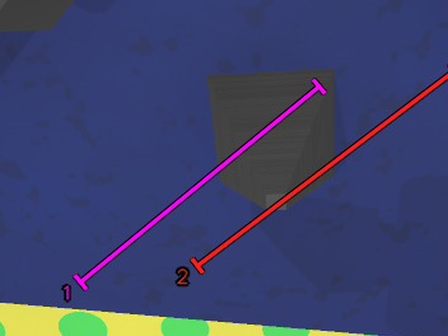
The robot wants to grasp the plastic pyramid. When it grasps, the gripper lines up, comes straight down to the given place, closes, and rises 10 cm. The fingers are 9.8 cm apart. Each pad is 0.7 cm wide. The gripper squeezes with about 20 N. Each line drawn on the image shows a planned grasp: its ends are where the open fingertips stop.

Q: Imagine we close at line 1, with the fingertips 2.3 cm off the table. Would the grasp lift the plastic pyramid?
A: No.
